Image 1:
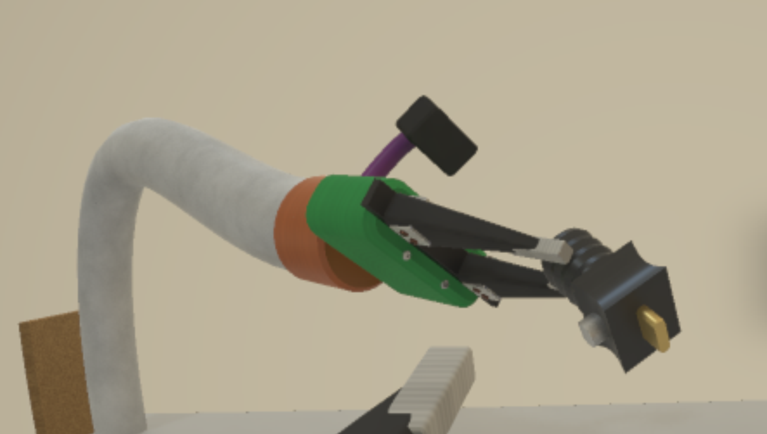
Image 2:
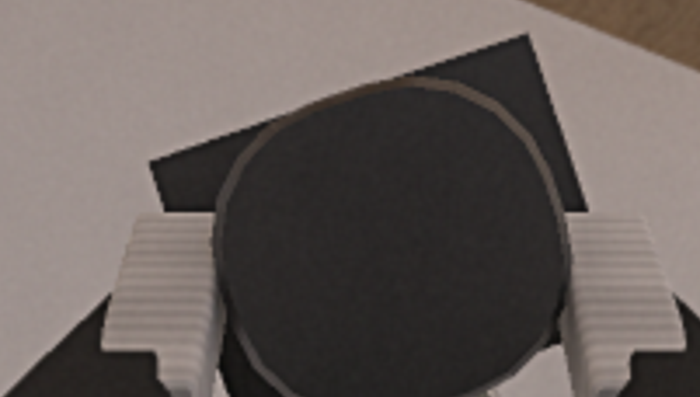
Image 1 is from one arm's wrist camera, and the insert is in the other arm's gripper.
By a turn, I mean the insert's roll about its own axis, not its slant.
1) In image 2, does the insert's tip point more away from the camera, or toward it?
away
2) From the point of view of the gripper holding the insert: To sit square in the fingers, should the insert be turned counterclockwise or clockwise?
clockwise
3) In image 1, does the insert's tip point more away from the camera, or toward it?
toward
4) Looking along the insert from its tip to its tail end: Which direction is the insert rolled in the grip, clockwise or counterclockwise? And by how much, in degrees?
clockwise, 19 degrees
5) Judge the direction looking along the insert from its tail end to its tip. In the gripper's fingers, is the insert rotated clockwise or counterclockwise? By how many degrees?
counterclockwise, 19 degrees
